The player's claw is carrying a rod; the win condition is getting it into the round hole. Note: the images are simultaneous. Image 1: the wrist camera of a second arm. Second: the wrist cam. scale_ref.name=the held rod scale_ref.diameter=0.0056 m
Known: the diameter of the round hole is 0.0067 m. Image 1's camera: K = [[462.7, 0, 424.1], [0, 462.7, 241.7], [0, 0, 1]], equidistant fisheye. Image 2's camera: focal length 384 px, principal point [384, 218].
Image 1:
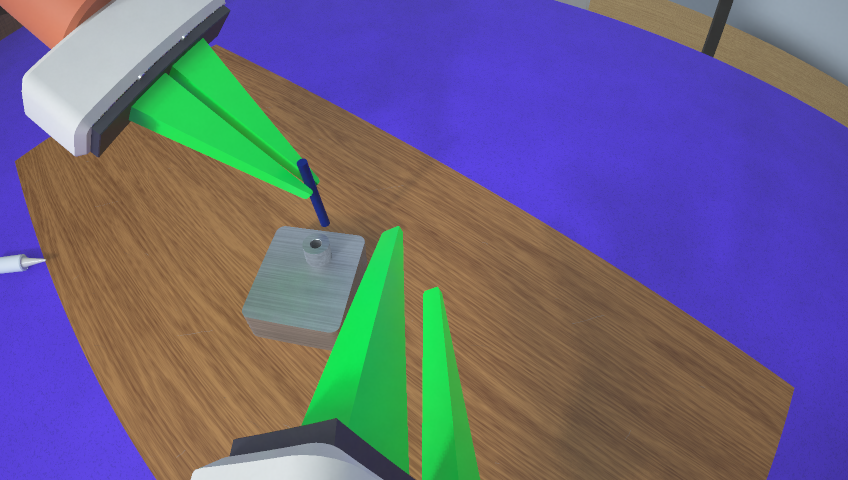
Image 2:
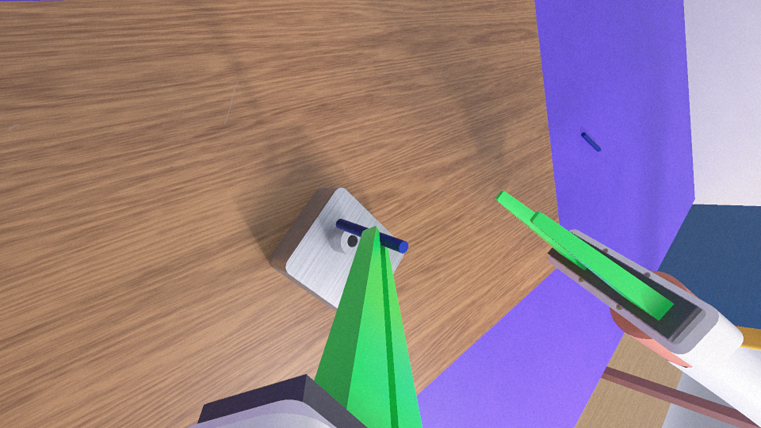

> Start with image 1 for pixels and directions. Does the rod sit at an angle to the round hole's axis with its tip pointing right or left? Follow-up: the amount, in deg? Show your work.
Tip at [325, 223]
30 mm back along its center line: [311, 187]
If it were straight, that would be at [318, 184]
The difference has a component of 7.0 px left
At about 1.88 px/mm, that's 7.0 / 1.88 = 3.7 mm
Its rear end leans asin(3.7 / 30) = 7° that way, so its tip points right
So: Right, 7 degrees

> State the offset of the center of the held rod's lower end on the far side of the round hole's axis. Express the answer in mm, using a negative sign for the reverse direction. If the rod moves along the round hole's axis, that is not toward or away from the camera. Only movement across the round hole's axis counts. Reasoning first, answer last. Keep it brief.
Image 1: tip at [325, 223], round hole at [315, 243]
Image 2: tip at [340, 223], round hole at [352, 241]
Let g be the gap along the axis, d the offset away from image 1's camera, and s the offset to the right in image 1
s ≈ 7.8 mm
In image 1 it looks 10.0 mm out along the axis: 0.67 g + 0.74 d - 0.02 s = 10.0
In image 2 it looks -8.1 mm out along the axis: 0.59 g - 0.81 d - 0.01 s = -8.1
Solving: g = 2.3 mm, d = 11.6 mm
So: 11.6

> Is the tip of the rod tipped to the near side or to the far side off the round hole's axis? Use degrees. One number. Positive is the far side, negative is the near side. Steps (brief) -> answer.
If it were straight, the rod would be seen about 44° from end-on
It's seen about 42° from end-on
Its rear end leans 44 - 42 = 2° to the near side, so its tip points to the far side
So: 2
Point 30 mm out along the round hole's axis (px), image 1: [307, 205]
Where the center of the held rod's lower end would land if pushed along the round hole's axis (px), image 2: [337, 223]
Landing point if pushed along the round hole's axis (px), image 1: [325, 225]

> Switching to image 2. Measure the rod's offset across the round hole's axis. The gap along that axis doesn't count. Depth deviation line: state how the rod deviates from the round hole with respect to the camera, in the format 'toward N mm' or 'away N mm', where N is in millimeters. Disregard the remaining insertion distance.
toward 11.5 mm

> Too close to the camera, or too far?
Too close.
